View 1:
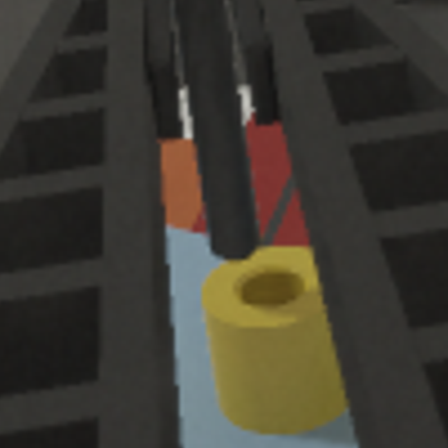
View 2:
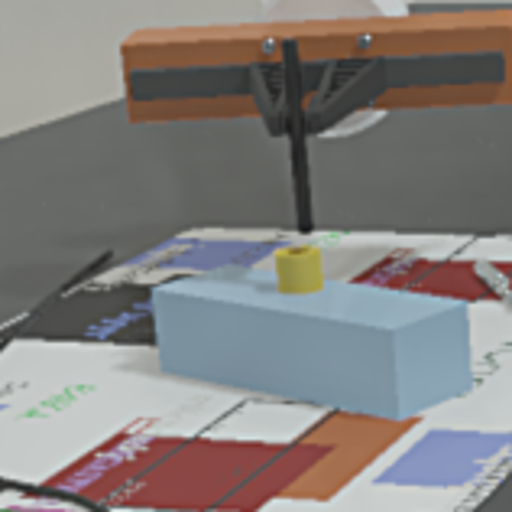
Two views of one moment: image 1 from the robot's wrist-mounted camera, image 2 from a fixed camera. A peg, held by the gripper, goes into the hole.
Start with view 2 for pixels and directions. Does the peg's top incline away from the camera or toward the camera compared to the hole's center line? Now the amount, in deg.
3° away

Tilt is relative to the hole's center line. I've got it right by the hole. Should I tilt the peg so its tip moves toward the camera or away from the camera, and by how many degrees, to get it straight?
Tip away from the camera, 3°

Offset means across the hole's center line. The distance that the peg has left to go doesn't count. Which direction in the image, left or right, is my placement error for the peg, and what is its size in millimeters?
Right, 3 mm
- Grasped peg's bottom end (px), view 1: (236, 252)
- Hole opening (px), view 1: (271, 284)
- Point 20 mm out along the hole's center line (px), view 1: (245, 110)
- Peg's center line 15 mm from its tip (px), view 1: (217, 123)
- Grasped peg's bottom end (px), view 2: (306, 233)
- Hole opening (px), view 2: (297, 251)
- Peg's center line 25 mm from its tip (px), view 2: (299, 155)
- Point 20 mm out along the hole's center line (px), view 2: (292, 188)
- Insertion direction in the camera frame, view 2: [0.05, 0.93, 0.36]
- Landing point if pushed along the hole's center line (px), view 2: (307, 249)
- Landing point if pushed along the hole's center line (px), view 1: (243, 296)
